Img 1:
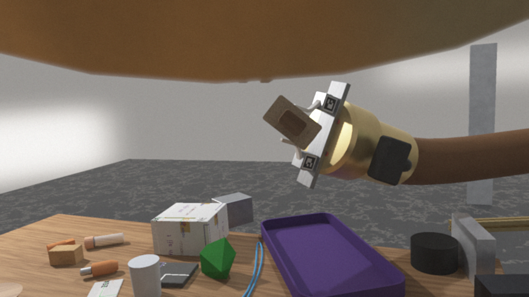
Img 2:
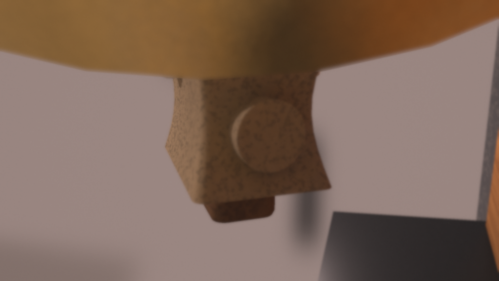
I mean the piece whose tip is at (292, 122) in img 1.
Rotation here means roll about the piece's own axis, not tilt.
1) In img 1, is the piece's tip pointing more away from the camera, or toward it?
toward
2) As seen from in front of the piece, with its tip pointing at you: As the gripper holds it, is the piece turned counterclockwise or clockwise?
clockwise
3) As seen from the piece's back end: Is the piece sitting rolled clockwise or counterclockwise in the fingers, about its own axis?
counterclockwise
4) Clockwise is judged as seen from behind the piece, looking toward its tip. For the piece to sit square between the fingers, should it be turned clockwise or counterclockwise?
clockwise
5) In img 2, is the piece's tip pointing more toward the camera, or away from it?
away
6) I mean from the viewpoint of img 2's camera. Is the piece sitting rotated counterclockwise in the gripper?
yes
